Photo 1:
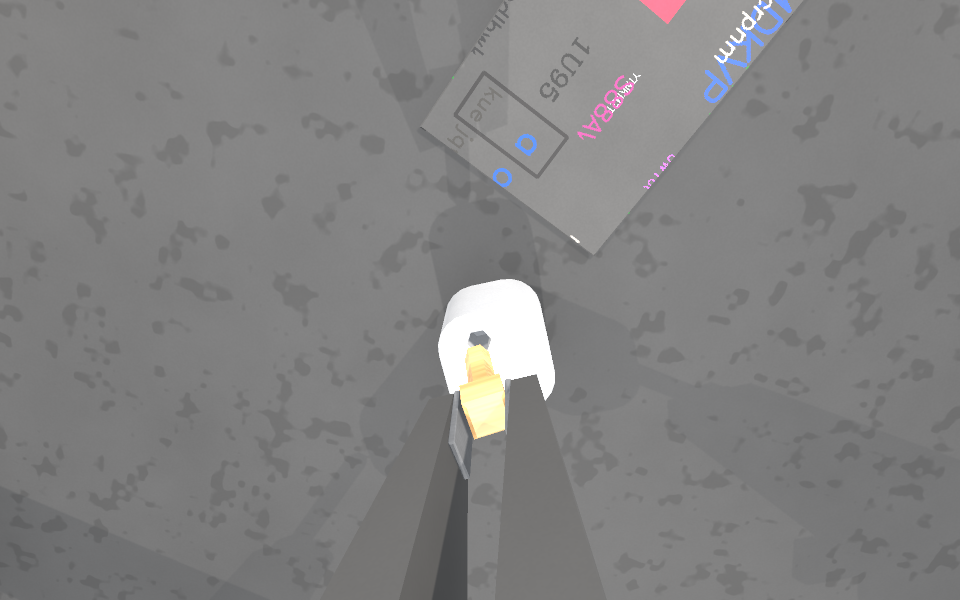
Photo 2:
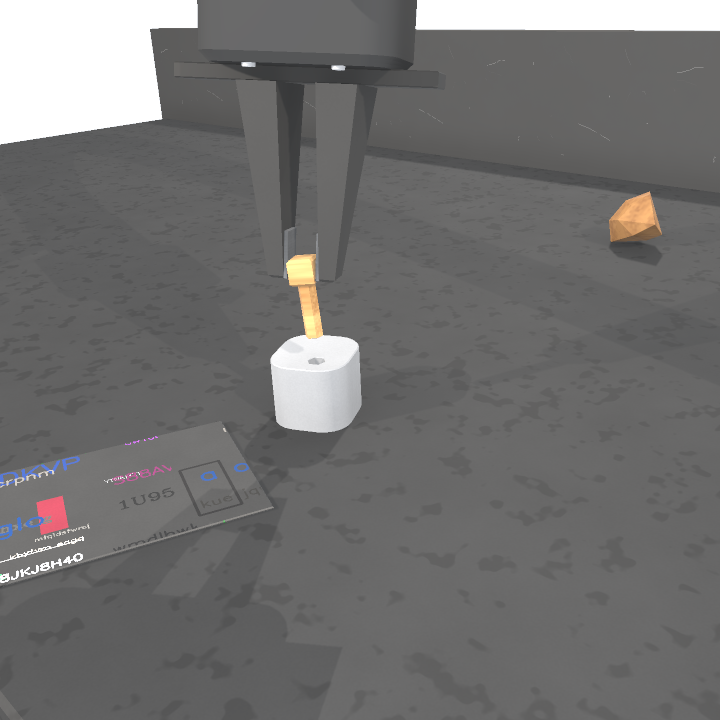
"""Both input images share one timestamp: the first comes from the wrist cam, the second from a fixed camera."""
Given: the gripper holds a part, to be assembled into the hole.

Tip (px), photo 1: [476, 355]
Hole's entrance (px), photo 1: [479, 341]
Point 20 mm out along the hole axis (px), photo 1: [477, 368]
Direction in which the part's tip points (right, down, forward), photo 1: [-0.09, -0.35, 0.93]
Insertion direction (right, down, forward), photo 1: [0.03, -0.32, 0.95]
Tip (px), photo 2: [314, 336]
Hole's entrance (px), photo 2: [316, 360]
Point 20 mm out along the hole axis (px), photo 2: [313, 318]
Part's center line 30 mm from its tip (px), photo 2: [303, 268]
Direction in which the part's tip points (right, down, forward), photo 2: [0.13, 0.93, 0.33]
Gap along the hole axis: 11.9 mm
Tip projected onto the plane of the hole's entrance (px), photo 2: [316, 361]
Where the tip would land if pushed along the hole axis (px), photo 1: [478, 340]
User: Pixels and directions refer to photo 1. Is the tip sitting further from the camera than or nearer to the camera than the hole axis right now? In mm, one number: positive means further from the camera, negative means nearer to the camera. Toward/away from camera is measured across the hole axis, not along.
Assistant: -0.5
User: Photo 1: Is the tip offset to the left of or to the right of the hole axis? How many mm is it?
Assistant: Left, 0.4 mm
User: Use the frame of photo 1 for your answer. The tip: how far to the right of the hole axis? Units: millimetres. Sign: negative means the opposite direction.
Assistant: -0.4
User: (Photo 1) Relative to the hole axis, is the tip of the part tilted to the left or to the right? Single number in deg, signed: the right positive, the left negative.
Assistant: -7
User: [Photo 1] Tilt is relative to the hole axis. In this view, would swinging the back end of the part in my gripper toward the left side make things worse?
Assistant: No
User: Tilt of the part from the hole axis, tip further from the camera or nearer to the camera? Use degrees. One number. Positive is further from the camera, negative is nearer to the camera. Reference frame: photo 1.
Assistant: -1
